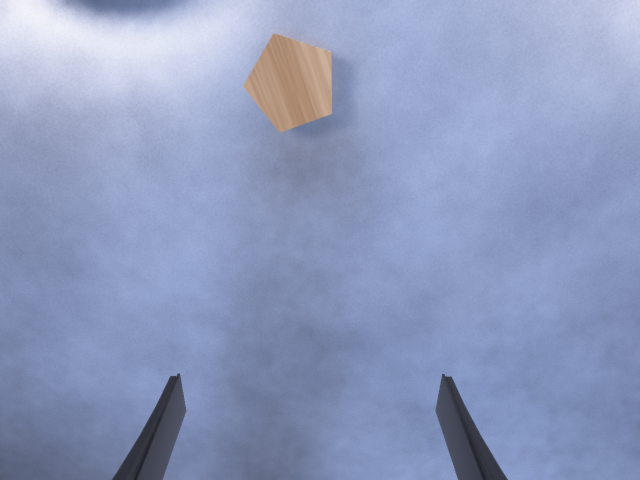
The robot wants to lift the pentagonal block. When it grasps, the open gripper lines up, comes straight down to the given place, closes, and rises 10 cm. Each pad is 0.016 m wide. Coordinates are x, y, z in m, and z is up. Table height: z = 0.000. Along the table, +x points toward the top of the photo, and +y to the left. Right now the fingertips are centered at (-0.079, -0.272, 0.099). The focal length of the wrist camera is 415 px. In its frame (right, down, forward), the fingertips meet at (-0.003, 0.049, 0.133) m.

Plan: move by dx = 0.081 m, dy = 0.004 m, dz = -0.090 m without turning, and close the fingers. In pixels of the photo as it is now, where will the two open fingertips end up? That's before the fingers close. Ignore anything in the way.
(207, 92) and (396, 95)

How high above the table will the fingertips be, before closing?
0.009 m

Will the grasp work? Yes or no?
Yes
